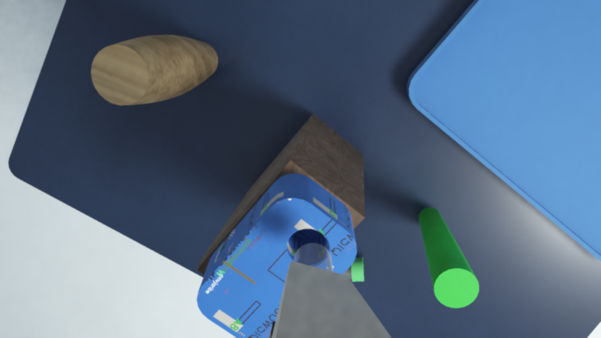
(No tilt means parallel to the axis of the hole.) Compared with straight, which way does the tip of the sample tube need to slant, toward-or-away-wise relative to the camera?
Toward the camera

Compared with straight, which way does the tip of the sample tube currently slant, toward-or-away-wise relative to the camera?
Away from the camera

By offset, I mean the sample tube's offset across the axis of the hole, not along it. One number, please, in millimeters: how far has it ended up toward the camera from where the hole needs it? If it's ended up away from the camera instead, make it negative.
+4.5 mm

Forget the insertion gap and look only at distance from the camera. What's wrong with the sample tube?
Too close to the camera.

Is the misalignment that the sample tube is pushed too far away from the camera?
No

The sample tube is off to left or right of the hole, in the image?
Right
